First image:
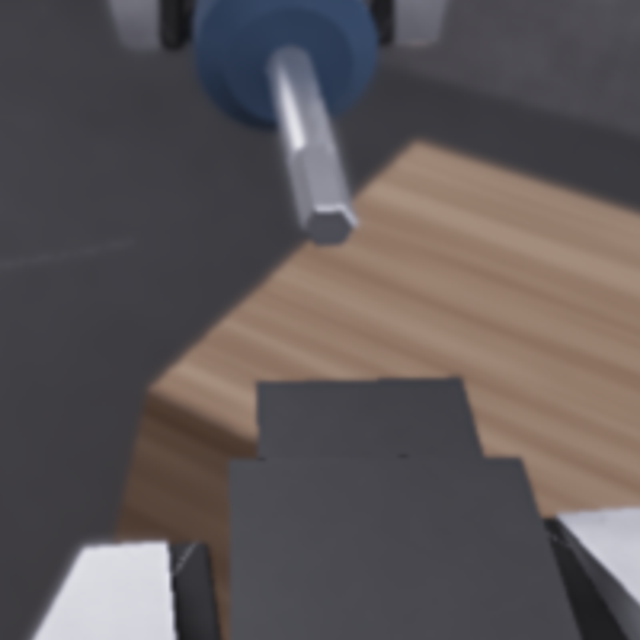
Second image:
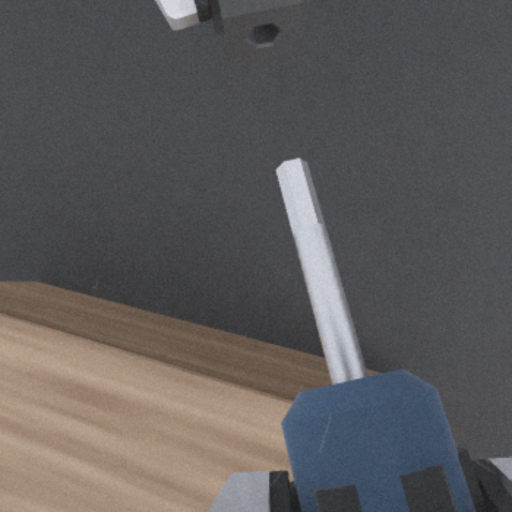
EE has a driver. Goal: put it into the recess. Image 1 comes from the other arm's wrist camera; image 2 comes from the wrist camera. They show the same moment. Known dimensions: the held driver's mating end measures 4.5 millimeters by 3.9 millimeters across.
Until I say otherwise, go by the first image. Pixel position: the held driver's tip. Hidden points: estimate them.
[330, 228]

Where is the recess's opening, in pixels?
[359, 450]

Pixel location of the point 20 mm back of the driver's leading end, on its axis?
[300, 111]

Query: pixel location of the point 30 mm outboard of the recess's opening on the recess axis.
[321, 193]

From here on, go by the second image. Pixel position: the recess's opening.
[264, 36]

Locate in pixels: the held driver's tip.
[291, 164]

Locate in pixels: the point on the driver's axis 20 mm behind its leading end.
[328, 301]

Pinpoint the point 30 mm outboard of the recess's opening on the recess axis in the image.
[302, 214]

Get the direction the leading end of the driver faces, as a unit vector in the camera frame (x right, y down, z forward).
[-0.21, -0.93, 0.30]

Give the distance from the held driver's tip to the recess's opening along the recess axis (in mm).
22.8

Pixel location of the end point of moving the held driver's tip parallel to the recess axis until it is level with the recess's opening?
[262, 31]

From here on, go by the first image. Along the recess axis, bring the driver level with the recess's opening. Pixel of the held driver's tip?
[362, 435]

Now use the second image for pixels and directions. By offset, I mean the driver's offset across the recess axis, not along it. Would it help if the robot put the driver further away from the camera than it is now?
Yes

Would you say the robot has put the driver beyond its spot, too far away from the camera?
No

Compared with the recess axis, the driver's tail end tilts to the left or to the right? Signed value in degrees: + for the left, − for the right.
-3

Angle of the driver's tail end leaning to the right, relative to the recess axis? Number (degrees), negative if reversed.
3
